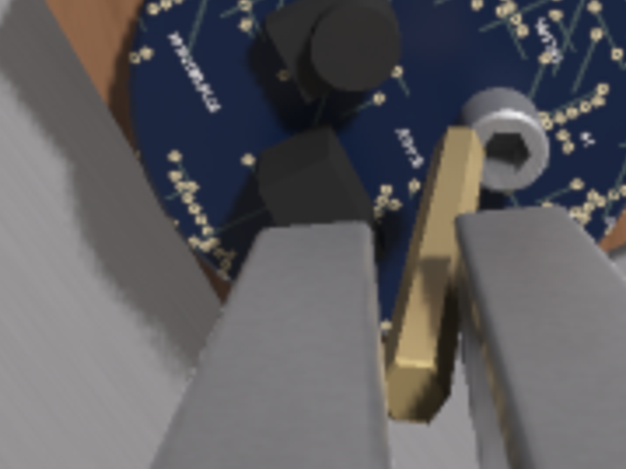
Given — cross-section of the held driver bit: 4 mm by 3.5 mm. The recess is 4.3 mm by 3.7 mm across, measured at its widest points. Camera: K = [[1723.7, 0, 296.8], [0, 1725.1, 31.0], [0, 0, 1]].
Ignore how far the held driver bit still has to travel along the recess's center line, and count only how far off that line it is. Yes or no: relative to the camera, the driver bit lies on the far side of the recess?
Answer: No
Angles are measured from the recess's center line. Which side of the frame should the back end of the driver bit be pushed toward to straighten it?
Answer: Right
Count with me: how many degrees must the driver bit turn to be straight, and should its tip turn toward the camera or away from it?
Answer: 9 degrees, toward the camera.
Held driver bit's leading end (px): (459, 147)
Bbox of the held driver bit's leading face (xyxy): [436, 126, 483, 169]
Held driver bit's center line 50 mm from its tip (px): (414, 382)
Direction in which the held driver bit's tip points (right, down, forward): [0.14, -0.18, 0.97]
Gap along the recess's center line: 2.9 mm
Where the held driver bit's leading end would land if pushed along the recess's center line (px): (456, 134)
